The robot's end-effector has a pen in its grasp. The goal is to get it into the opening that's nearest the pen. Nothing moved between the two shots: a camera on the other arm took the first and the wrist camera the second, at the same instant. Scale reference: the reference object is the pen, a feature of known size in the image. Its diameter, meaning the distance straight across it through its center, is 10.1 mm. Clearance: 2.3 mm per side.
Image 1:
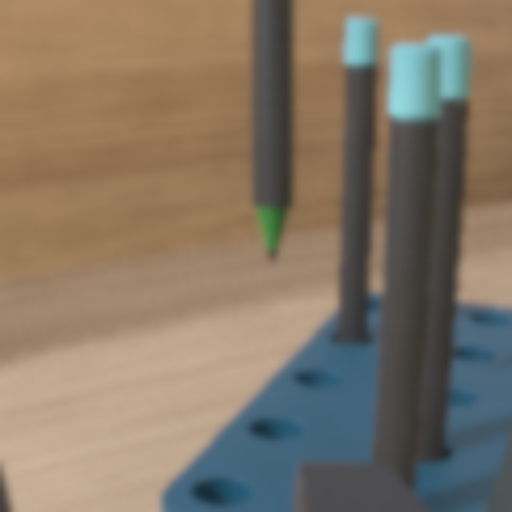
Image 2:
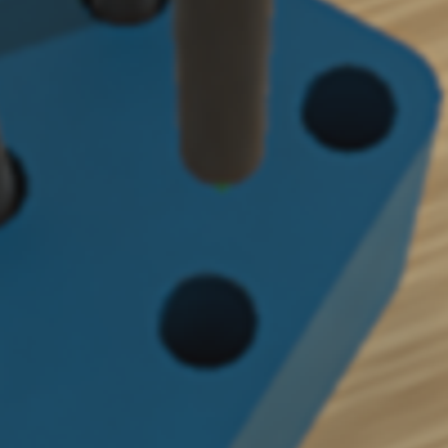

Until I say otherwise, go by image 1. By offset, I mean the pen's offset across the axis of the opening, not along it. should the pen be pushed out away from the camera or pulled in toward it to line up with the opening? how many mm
pushed out away from the camera, 1.9 mm

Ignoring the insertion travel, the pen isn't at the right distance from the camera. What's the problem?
It's too close to the camera.

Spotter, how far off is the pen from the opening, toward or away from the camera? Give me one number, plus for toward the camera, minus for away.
+1.9 mm

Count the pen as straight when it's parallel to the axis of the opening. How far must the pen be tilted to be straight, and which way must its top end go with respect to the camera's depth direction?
3 degrees, top end toward the camera

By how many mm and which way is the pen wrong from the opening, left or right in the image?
1.7 mm left

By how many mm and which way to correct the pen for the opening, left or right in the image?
1.7 mm right

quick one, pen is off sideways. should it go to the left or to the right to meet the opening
to the right
